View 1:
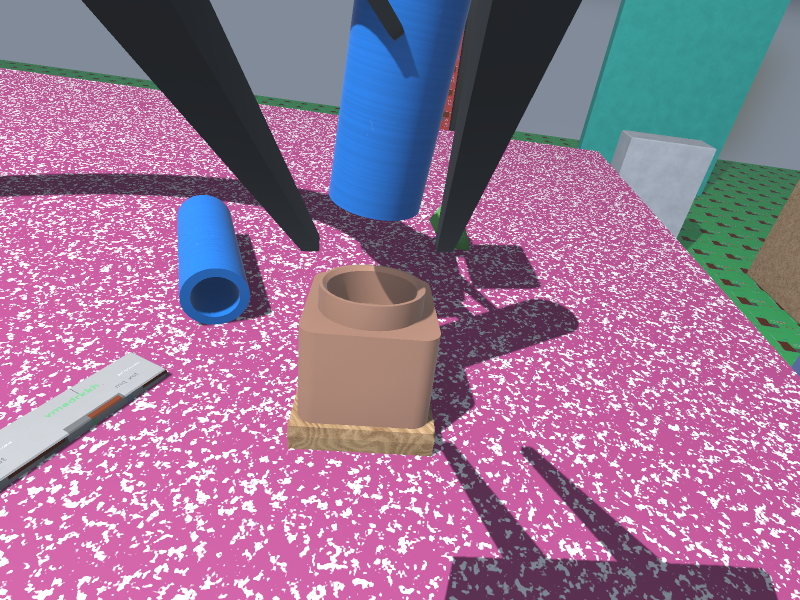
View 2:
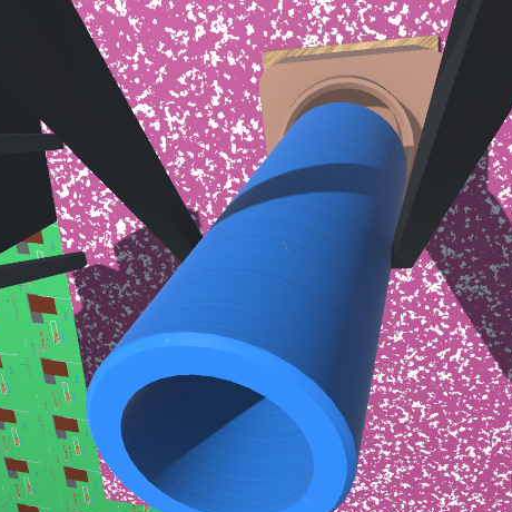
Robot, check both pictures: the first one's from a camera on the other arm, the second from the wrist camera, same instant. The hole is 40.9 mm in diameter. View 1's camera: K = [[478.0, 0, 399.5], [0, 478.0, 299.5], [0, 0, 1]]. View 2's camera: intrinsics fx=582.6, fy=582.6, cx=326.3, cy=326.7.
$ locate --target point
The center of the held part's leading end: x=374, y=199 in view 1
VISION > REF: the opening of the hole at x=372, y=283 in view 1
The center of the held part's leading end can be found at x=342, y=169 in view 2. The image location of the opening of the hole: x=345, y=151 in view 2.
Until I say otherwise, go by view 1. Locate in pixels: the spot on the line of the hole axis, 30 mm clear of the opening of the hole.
x=378, y=218

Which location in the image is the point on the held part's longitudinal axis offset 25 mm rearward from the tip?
x=386, y=139

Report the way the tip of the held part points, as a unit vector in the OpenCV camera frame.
[-0.20, 0.81, 0.55]

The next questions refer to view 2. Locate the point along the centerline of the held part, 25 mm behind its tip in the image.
x=327, y=201

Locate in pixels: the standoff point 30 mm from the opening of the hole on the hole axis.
x=347, y=170

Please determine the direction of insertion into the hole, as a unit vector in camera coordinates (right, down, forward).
[0.01, -0.47, 0.88]

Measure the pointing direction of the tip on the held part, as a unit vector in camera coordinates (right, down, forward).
[0.17, -0.56, 0.81]

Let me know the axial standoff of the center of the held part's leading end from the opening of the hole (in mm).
38.0 mm

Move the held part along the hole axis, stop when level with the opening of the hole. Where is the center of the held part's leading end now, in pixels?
x=341, y=145

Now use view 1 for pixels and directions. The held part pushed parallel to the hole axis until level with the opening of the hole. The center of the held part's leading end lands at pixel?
x=367, y=284

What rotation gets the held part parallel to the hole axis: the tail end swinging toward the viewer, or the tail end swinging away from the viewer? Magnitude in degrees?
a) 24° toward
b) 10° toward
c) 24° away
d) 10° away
d

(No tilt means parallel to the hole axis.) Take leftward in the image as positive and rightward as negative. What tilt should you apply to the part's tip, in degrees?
-6°

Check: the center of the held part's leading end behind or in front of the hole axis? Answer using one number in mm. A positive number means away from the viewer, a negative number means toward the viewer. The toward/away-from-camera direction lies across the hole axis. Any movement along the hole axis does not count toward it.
-1.6

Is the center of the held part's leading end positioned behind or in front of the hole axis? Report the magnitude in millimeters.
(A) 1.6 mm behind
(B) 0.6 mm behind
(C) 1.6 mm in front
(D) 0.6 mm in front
C

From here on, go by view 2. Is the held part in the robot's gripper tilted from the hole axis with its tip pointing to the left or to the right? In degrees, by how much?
right, 9°

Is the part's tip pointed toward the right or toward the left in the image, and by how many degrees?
Toward the right, 9°
